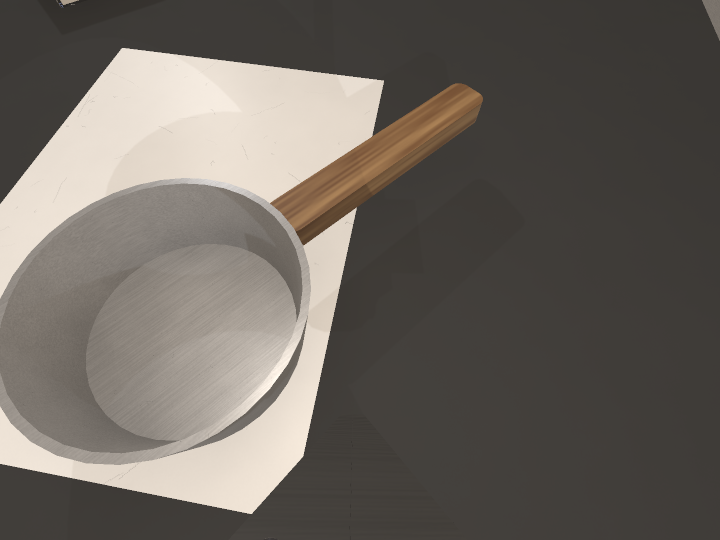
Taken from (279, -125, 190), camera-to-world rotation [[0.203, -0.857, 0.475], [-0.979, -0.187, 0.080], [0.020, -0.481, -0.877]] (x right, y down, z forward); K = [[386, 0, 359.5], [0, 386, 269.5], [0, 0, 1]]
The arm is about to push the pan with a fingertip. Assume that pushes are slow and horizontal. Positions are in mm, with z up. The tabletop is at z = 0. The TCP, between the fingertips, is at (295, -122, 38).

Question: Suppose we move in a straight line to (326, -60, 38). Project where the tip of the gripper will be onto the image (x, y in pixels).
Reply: (222, 318)

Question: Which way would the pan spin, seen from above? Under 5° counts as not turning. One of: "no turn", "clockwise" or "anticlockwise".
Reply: no turn
